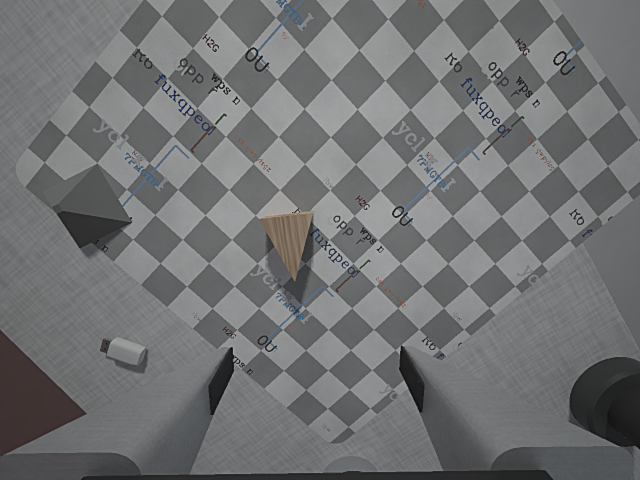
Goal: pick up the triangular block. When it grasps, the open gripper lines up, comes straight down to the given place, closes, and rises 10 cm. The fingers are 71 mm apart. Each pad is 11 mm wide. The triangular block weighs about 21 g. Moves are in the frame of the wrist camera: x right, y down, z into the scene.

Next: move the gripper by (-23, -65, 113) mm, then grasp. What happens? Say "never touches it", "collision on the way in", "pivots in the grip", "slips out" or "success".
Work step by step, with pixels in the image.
Open fingertips: (252, 223) and (332, 223)
Their height above the table: 9 mm
Way in: clear.
The fingers overlap it by 20 mm from their tips.
Width at the pads: 40 mm
Once gripped, the pads press on it about 20° from head-on.
Weight: about 21 g
Center of mass: (290, 235), 10 mm horizontally from the middle of where it's gripped
The pads can hold that.
Answer: success

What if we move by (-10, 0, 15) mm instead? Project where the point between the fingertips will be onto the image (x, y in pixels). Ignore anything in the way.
(296, 343)

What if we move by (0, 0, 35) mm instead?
(317, 329)
